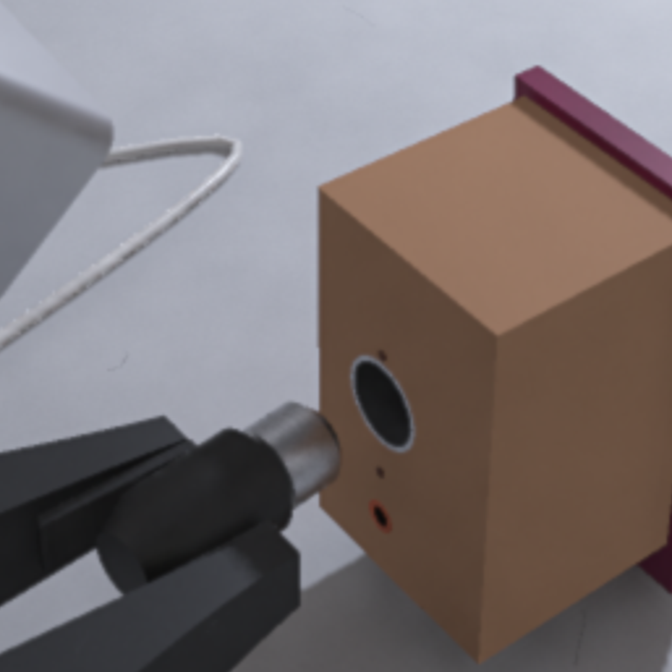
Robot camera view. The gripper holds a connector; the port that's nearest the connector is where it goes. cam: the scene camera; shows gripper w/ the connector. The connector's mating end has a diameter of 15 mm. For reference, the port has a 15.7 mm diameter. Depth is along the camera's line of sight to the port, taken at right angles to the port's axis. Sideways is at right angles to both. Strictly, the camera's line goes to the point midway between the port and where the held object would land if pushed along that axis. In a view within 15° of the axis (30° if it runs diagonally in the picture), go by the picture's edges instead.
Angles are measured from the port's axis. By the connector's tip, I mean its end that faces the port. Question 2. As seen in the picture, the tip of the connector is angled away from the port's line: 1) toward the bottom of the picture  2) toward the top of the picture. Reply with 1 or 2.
2

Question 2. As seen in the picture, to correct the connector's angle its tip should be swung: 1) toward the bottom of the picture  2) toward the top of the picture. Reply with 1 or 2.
1

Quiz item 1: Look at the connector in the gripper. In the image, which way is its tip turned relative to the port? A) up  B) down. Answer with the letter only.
A

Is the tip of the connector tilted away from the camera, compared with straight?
Yes
